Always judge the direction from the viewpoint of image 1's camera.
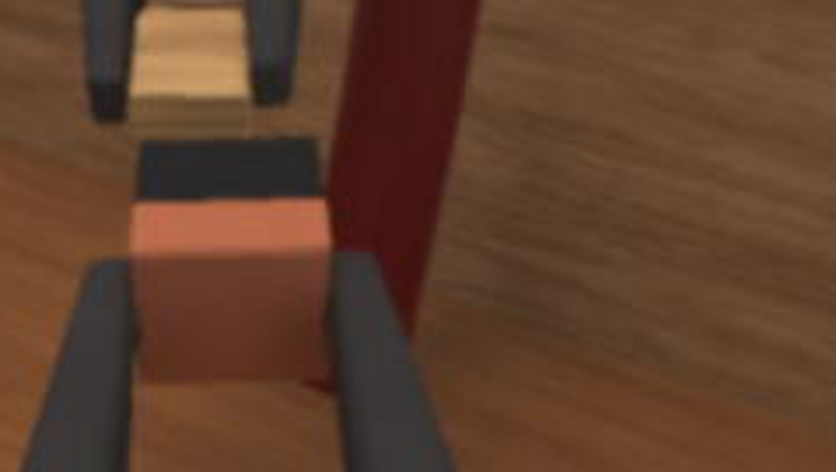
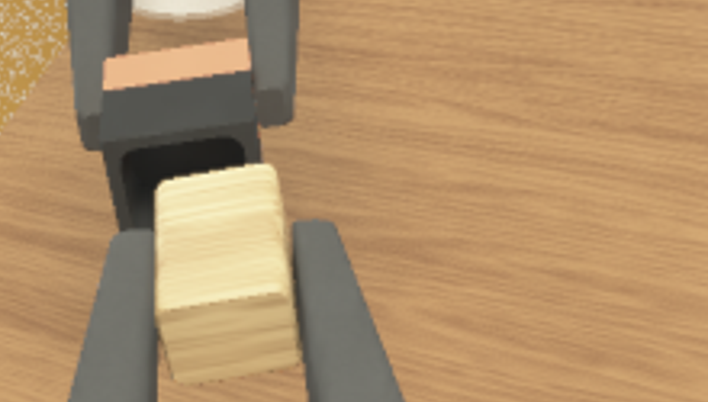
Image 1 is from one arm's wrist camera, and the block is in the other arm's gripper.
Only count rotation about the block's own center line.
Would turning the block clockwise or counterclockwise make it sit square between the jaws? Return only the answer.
Counterclockwise
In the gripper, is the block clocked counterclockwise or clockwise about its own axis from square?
Clockwise
